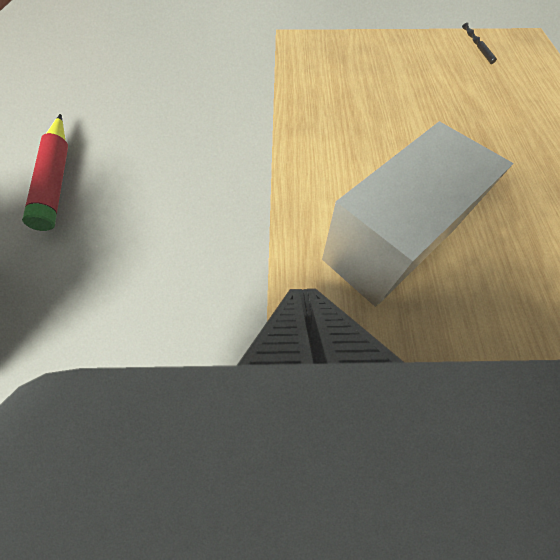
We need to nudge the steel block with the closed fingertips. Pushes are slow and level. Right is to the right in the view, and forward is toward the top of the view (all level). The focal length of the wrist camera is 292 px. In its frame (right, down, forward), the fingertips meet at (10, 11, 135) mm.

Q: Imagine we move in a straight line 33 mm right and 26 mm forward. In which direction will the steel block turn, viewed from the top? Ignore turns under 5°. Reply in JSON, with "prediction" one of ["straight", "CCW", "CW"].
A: {"prediction": "straight"}
